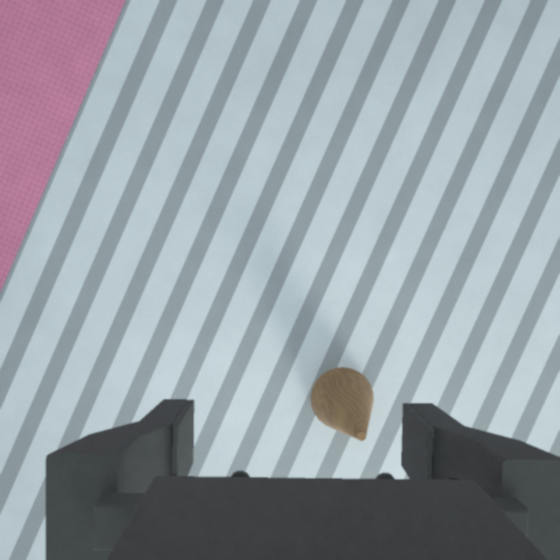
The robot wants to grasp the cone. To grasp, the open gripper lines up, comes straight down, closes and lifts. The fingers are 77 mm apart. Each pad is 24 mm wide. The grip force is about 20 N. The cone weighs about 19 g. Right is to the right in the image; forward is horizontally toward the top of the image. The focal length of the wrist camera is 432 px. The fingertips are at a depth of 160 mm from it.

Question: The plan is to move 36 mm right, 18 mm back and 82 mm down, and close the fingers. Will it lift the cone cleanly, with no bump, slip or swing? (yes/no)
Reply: yes
